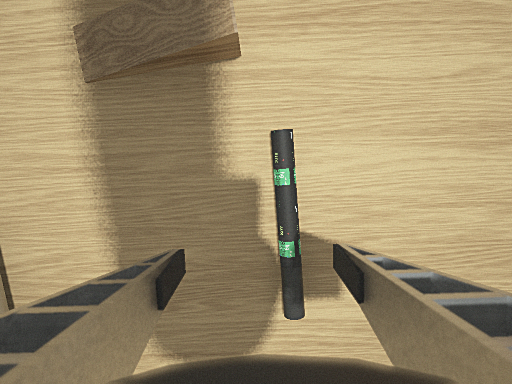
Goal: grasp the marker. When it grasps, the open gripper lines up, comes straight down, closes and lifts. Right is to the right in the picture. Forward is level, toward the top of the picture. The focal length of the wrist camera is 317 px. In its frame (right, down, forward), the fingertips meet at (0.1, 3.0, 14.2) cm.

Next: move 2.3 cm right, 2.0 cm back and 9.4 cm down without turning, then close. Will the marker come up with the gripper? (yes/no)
yes

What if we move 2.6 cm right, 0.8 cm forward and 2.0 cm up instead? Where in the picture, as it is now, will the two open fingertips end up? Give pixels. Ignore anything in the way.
(241, 258) and (414, 253)

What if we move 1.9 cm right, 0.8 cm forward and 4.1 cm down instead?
(233, 222) and (349, 218)
